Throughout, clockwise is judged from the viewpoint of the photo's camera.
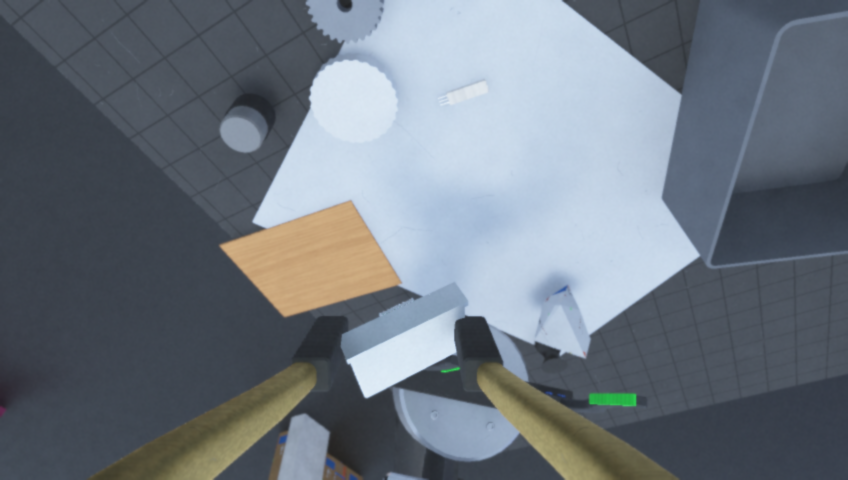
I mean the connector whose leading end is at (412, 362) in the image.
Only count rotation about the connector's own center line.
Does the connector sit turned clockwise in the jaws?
No
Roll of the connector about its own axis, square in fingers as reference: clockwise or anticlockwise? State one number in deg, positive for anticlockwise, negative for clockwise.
27
